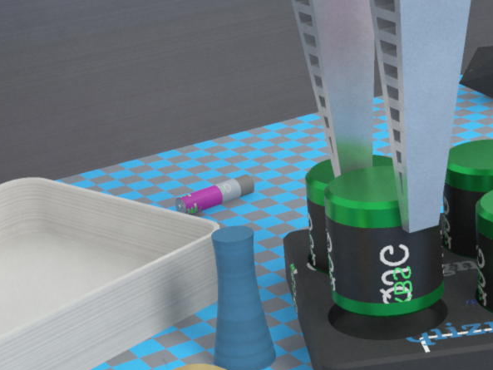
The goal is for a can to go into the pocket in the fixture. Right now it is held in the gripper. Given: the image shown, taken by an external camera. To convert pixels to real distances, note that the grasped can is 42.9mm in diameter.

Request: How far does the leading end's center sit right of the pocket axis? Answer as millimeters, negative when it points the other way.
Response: 1

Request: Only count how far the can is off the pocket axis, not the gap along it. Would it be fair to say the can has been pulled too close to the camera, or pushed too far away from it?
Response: pulled

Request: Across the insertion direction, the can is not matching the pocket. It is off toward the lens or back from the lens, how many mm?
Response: Toward the lens, 1 mm.
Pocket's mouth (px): [387, 312]
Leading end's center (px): [388, 295]
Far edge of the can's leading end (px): [386, 274]
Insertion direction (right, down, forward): [0.07, 0.96, 0.28]
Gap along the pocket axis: 8 mm
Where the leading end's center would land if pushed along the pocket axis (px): [389, 314]
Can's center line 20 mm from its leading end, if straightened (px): [384, 247]
